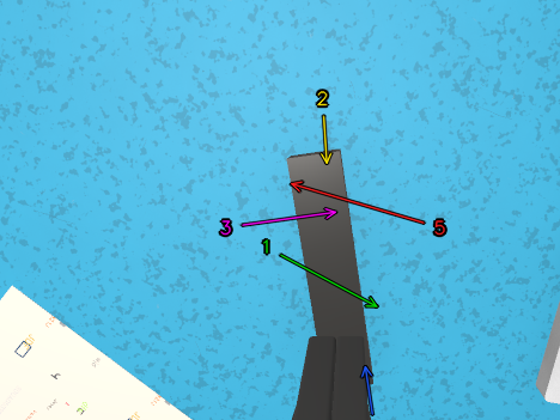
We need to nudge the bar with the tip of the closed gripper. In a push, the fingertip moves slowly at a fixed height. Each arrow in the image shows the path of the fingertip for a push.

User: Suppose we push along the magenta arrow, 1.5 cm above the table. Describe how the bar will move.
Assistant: It slides, and turns clockwise by about 20° (seen from above).
